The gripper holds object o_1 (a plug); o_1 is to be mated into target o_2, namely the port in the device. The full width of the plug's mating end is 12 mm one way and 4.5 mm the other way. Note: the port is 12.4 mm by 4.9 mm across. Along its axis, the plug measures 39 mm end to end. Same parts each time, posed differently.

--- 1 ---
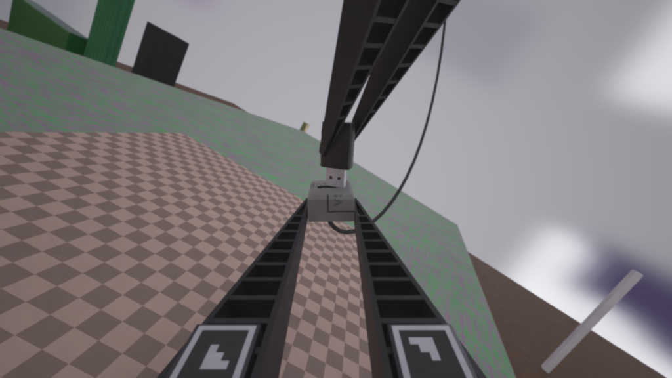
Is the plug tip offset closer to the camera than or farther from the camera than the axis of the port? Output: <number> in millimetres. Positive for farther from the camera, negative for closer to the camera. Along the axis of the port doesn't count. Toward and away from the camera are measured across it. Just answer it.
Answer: -1.0

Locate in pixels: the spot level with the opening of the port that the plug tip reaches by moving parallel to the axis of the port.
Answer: (335, 187)

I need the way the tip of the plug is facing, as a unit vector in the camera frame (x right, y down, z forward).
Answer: [-0.05, 0.95, 0.31]

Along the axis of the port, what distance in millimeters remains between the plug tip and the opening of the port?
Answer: 0.9 mm

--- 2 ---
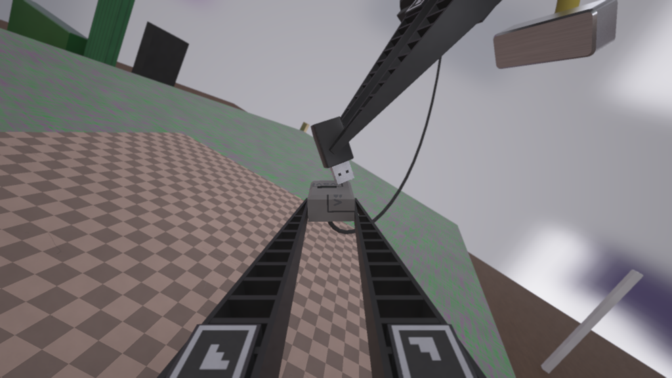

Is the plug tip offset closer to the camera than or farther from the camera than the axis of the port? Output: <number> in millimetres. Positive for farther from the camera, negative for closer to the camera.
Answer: 1.7

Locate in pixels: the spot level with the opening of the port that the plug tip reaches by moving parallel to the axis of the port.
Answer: (345, 186)

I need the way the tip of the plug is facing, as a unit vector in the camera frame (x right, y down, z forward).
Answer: [0.32, 0.93, 0.19]

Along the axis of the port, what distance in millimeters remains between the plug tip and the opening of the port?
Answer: 3.1 mm

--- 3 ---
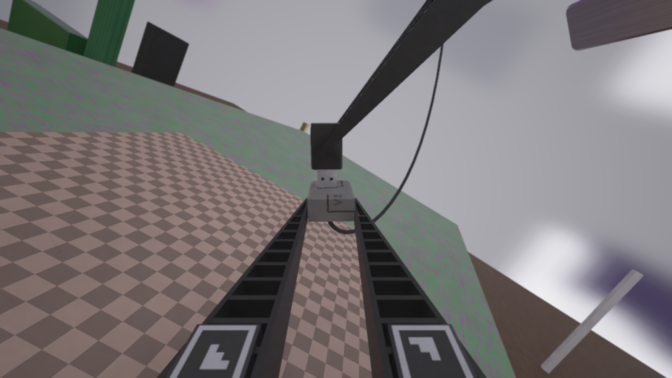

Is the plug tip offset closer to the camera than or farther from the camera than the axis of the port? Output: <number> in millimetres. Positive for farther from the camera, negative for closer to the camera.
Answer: -0.1

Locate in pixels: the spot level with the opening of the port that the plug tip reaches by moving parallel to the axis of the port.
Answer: (327, 187)

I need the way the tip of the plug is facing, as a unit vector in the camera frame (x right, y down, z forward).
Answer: [0.00, 0.95, 0.31]

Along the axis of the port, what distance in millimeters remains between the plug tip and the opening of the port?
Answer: 0.2 mm

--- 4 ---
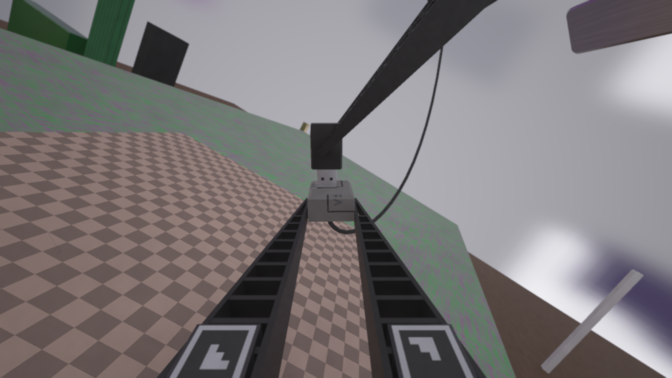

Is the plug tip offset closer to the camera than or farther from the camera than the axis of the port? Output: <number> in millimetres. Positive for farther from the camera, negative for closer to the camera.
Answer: 0.0

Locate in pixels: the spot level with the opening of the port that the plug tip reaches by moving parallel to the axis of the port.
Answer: (327, 186)

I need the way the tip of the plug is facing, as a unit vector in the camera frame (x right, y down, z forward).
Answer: [0.00, 0.95, 0.31]

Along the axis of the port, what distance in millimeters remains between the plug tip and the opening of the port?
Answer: 0.2 mm

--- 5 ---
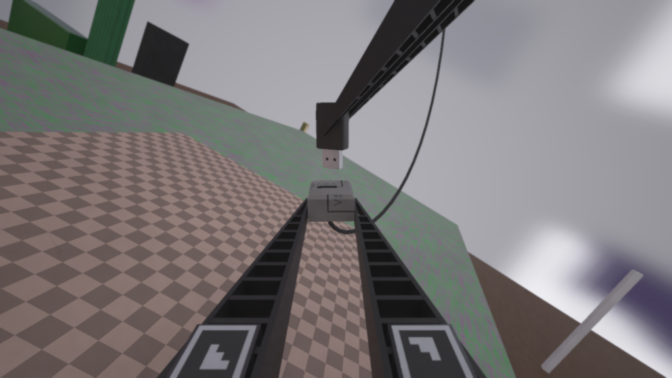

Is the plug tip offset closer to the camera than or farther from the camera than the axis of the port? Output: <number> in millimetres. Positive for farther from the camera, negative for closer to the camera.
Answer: 3.3

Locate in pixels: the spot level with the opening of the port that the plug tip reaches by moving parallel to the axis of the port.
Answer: (332, 185)

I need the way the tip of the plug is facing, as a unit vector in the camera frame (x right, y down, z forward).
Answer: [0.00, 0.95, 0.30]

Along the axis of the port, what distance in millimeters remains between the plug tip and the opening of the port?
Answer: 11.6 mm

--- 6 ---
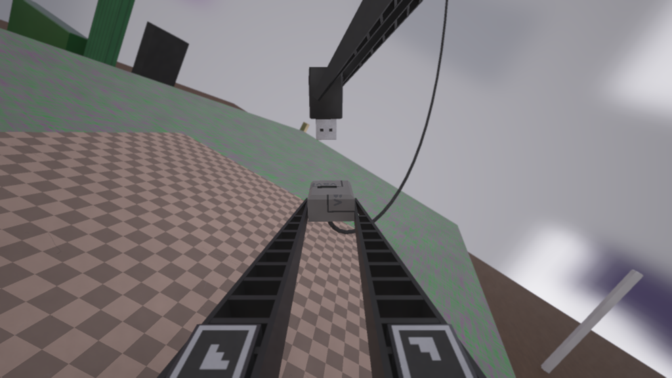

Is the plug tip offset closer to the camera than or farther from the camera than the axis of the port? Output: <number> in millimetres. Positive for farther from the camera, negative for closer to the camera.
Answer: 0.1

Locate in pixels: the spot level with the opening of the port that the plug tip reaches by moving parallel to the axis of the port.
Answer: (327, 186)

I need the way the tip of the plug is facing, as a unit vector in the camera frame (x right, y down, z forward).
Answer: [0.00, 0.95, 0.30]

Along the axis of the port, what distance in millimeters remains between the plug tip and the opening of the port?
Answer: 29.6 mm
